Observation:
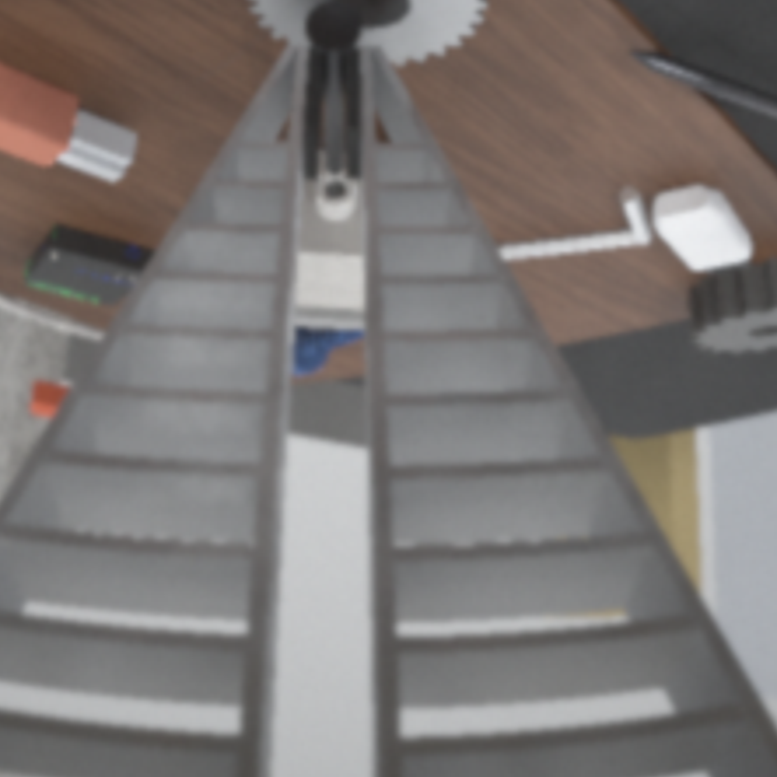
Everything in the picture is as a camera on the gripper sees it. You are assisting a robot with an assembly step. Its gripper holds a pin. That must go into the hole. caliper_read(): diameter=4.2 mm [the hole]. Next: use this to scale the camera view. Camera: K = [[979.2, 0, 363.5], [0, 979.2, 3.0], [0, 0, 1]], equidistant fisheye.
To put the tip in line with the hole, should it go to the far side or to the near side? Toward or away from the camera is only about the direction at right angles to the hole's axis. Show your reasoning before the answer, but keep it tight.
Tip at (335, 175), hole at (335, 187)
Gap along the axis ≈ 1.1 mm
Pushed straight in, it lands at (335, 178)
Its miss has a component of 9.5 px to the far side
Scale that way ≈ 4.64 px/mm
Offset = 9.5 / 4.64 = 2.0 mm
Answer: Near side

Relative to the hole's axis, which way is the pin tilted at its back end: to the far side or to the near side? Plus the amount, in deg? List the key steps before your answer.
Tip at (335, 175)
50 mm back along its center line: (333, 52)
If it were straight, that would be at (335, 36)
The difference has a component of 15.0 px to the near side
At about 5.62 px/mm, that's 15.0 / 5.62 = 2.7 mm
Its back end leans asin(2.7 / 50) = 3° that way, so its tip points to the far side
Answer: Near side, 3°

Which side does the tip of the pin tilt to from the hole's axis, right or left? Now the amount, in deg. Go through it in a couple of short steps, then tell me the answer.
Tip at (335, 175)
50 mm back along its center line: (333, 52)
If it were straight, that would be at (335, 36)
The difference has a component of 1.4 px left
At about 6.65 px/mm, that's 1.4 / 6.65 = 0.2 mm
Its back end leans asin(0.2 / 50) = 0° that way
Answer: 0°

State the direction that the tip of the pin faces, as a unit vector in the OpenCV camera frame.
[-0.02, 0.53, 0.85]

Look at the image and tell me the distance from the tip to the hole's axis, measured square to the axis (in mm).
2.0 mm

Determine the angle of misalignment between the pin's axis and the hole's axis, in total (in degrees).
3°
